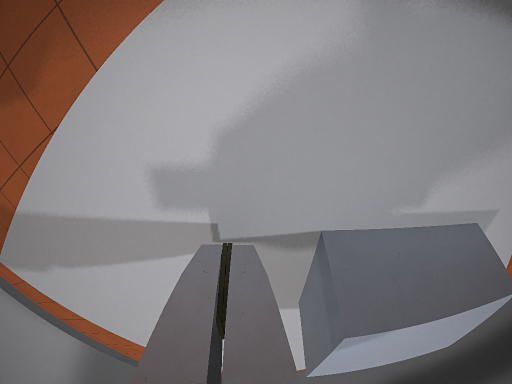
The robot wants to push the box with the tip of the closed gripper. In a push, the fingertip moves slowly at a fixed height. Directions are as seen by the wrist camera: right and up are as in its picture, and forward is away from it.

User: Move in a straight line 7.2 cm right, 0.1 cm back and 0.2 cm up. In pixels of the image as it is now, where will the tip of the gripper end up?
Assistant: (400, 244)

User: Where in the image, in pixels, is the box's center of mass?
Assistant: (403, 304)

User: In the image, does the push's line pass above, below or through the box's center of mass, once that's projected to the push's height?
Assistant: Above it

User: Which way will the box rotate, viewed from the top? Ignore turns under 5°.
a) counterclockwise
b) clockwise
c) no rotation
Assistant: b

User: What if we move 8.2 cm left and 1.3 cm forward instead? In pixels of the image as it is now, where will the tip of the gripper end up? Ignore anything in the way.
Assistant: (76, 239)

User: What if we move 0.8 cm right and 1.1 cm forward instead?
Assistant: (250, 248)
